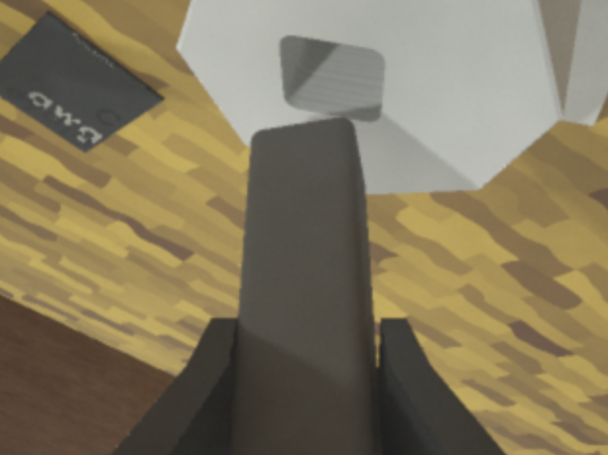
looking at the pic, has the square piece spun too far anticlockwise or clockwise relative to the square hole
anticlockwise

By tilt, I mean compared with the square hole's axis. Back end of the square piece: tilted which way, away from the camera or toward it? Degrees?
Toward the camera, 17°

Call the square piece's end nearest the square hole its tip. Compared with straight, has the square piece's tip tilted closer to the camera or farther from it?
Farther from the camera.

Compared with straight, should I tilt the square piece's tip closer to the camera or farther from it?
Closer to the camera.

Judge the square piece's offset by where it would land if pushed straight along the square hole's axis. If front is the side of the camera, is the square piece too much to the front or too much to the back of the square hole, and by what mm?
Too much to the back, 9.3 mm.

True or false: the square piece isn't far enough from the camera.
False

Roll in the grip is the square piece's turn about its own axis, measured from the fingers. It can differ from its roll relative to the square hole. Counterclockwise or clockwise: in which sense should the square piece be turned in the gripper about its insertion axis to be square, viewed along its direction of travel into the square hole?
Clockwise

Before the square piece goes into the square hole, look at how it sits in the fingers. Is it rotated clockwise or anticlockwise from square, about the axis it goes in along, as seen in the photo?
It's rotated anticlockwise from square.

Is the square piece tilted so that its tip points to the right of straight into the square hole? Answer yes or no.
no

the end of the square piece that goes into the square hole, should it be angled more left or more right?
right
